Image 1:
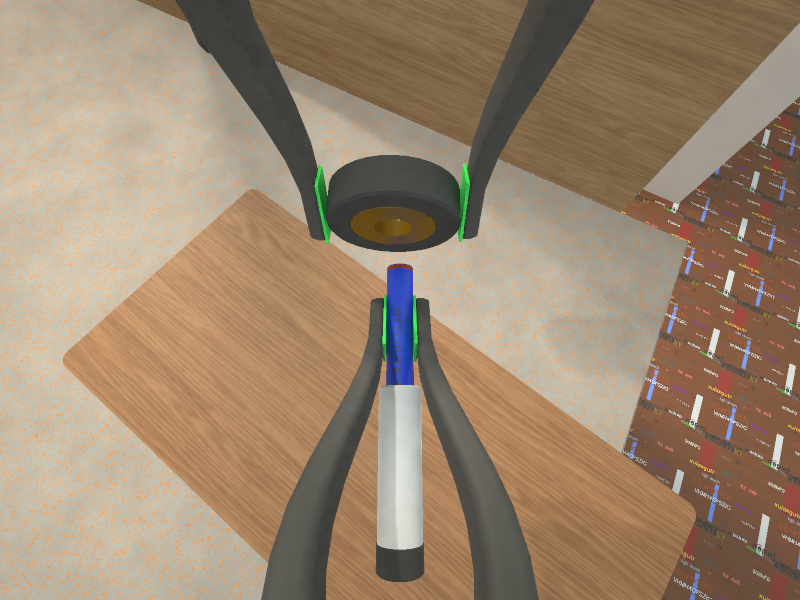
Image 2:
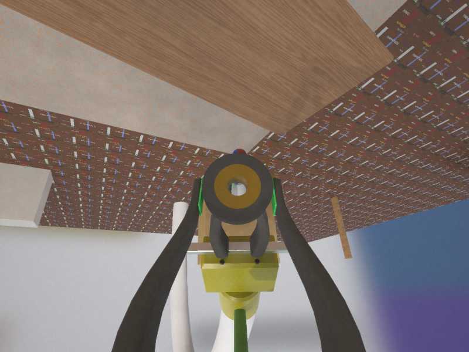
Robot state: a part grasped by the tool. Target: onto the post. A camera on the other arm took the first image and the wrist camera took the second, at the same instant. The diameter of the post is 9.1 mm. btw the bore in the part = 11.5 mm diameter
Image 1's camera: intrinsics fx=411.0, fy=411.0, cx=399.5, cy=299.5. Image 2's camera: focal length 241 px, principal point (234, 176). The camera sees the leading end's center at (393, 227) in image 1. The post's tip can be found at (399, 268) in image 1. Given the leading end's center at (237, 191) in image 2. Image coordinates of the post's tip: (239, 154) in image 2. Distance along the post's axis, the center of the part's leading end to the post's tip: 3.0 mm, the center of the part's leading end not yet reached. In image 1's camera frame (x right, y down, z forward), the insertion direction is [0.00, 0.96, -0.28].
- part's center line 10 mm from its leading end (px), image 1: (394, 197)
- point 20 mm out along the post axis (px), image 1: (399, 217)
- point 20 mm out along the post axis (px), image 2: (239, 139)
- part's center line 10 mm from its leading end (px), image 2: (237, 186)
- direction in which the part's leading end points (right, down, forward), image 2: [-0.02, 0.34, 0.94]
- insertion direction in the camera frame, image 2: [0.01, 0.36, 0.93]
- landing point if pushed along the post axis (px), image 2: (237, 192)
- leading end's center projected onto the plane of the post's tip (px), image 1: (393, 237)

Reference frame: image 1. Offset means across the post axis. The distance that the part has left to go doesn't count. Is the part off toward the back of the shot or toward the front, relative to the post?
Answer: Toward the front

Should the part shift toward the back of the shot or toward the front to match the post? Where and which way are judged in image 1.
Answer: Toward the back

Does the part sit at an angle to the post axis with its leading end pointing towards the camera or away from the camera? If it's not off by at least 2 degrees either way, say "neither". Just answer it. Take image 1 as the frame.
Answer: neither

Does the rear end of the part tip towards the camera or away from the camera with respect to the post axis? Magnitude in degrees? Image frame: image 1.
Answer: 1 degree towards

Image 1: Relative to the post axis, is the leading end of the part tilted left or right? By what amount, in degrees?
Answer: 2 degrees left

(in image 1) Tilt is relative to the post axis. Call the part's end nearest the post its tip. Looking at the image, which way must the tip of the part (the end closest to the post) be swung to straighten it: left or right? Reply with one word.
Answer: right

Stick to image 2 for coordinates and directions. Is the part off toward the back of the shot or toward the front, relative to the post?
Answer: Toward the front

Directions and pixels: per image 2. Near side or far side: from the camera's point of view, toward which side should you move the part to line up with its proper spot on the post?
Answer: Far side
